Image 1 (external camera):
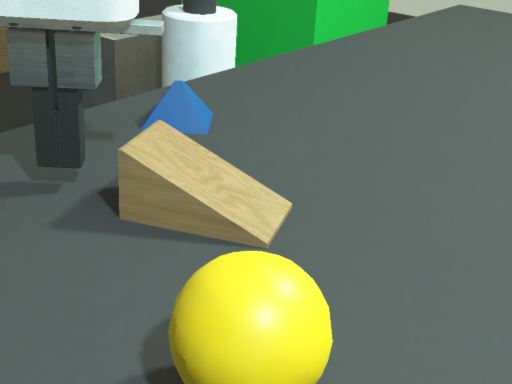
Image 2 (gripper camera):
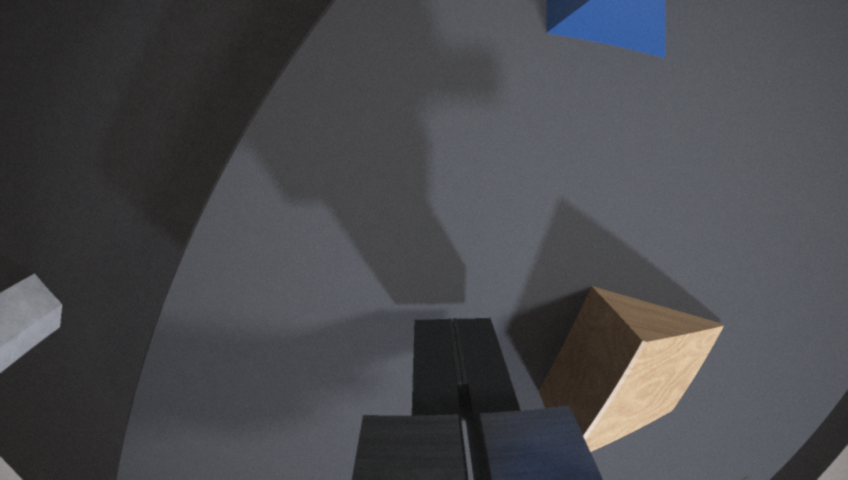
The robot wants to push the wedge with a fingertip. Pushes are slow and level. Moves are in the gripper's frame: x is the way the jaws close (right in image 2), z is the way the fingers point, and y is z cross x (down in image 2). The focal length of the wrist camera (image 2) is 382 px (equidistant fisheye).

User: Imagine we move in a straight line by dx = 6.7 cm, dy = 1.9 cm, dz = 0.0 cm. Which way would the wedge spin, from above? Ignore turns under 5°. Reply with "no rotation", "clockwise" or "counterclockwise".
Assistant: no rotation
